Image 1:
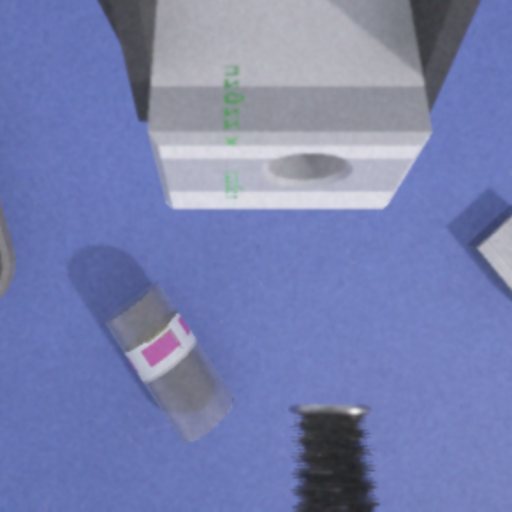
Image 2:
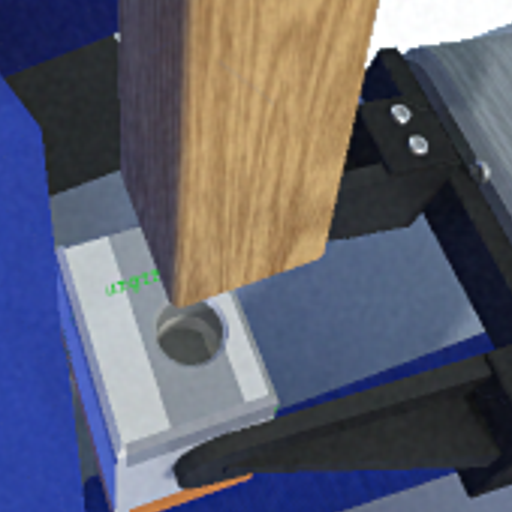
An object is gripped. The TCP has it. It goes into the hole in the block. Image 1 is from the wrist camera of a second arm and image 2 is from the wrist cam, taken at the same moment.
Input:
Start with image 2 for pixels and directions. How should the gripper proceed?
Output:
Shift the object 2.1 mm to the left. Then slide it straight in.
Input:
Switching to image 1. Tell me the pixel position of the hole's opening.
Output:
(306, 171)
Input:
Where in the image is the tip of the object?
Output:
(329, 405)
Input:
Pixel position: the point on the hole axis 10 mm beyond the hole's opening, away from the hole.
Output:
(311, 240)
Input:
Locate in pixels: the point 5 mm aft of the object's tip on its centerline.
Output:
(332, 455)
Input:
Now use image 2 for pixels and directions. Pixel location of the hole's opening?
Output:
(189, 329)
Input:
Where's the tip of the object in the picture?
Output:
(215, 253)
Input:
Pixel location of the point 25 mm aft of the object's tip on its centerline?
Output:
(223, 172)
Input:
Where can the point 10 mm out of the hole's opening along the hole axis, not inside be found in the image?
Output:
(193, 305)
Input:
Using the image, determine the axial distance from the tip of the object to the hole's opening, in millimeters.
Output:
29.9
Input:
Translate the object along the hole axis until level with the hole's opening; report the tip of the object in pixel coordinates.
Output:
(202, 329)
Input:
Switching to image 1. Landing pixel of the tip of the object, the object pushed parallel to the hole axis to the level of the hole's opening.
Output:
(313, 165)
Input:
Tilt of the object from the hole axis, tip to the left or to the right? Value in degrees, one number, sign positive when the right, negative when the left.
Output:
0
